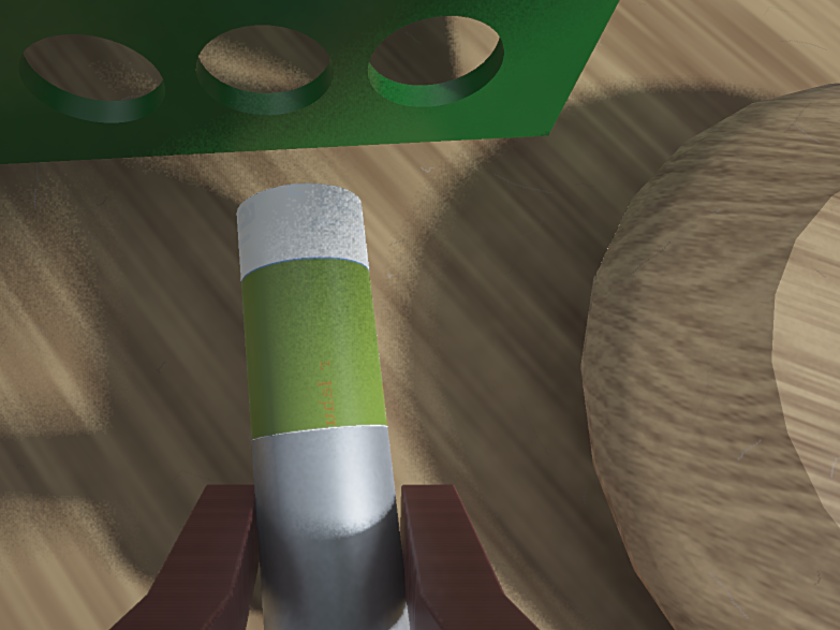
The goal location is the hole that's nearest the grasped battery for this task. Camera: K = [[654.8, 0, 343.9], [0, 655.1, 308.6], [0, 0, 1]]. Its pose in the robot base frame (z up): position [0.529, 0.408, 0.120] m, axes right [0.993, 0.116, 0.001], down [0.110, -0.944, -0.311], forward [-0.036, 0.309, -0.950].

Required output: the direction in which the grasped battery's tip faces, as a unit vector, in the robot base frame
[-0.22, 0.97, 0.06]
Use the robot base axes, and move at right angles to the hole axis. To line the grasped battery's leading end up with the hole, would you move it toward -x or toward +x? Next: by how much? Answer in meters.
-x, 0.004 m
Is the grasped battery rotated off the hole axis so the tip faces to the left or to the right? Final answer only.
left
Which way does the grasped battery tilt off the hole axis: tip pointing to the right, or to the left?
left
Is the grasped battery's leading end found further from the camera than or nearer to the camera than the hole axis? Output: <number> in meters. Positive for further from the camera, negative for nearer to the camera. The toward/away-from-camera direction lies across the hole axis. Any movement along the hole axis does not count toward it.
0.008
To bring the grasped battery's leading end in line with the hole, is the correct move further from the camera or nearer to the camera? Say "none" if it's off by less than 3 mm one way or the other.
nearer
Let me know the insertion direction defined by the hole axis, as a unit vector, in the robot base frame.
[-0.18, 0.98, 0.00]
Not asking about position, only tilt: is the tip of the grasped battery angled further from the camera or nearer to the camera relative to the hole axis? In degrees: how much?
nearer, 3 deg
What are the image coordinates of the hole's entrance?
(265, 74)
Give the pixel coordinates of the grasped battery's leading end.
(299, 209)
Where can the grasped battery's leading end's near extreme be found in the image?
(300, 181)
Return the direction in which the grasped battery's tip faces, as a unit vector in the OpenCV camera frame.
[-0.10, -0.96, 0.25]
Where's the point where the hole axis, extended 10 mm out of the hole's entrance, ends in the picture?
(267, 126)
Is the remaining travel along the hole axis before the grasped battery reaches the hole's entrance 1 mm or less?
no
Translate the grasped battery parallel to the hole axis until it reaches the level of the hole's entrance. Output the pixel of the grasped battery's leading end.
(294, 104)
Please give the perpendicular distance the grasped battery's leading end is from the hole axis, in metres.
0.010 m
